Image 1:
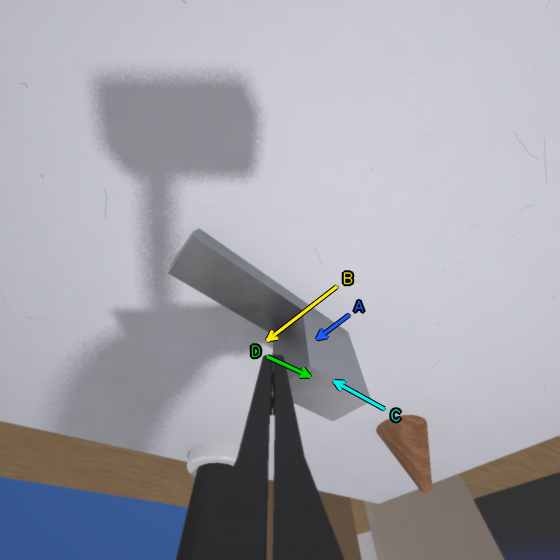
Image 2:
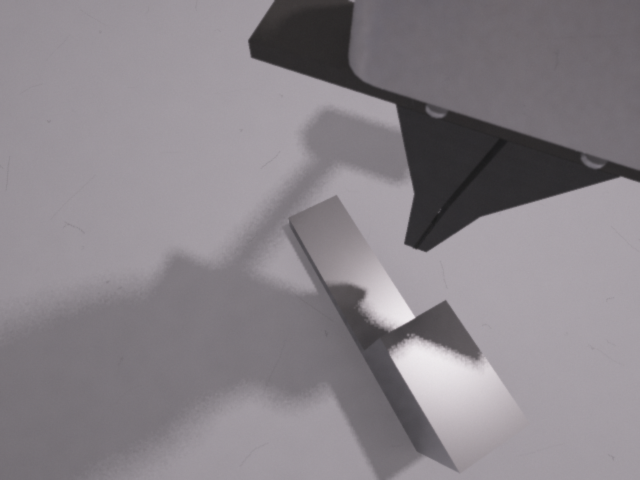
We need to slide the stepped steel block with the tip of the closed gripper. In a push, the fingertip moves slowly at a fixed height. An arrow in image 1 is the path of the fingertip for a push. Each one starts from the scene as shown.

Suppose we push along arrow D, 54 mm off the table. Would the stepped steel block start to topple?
No

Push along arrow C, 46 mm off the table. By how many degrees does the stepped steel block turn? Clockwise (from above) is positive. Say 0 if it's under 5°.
0
